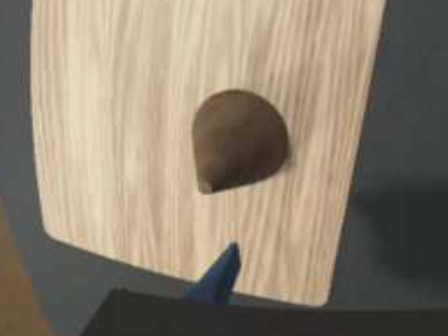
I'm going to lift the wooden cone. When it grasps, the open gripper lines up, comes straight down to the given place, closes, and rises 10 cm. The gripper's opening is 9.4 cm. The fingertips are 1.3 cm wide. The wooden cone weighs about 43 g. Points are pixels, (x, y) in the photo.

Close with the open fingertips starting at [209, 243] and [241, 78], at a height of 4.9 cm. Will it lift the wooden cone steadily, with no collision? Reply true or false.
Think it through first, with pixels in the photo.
Way in: clear.
The fingers overlap it by 1.6 cm from their tips.
Width at the pads: 2.0 cm
Once gripped, the pads press on it about 20° from head-on.
Weight: about 43 g
Center of mass: [230, 150], 0.3 cm horizontally from the middle of where it's gripped
The pads can hold that.
Answer: true
